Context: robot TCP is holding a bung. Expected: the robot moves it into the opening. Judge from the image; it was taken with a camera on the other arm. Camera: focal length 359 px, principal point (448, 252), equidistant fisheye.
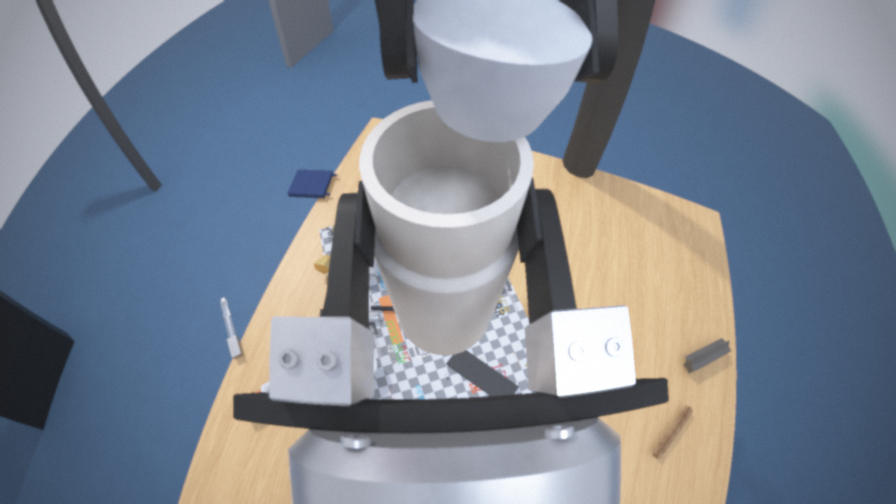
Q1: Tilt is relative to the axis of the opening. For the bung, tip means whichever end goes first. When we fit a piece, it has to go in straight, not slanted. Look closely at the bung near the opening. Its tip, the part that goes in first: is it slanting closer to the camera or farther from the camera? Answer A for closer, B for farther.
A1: B

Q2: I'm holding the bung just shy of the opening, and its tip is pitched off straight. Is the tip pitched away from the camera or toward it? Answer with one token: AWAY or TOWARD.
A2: AWAY

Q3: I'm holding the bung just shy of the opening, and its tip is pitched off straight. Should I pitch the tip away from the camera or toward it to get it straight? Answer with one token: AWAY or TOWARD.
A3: TOWARD

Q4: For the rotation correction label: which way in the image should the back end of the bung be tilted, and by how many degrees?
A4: Left, 2°

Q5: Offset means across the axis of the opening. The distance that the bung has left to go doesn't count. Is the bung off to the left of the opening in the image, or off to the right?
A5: It's off to the right.

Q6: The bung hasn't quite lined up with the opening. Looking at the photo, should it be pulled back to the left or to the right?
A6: It should be pulled back to the left.

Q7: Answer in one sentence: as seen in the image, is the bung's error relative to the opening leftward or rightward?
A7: Its error is rightward.

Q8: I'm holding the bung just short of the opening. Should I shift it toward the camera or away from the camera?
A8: I should shift it toward the camera.

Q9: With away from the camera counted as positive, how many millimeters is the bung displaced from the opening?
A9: 11.4 mm

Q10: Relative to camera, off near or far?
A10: Far
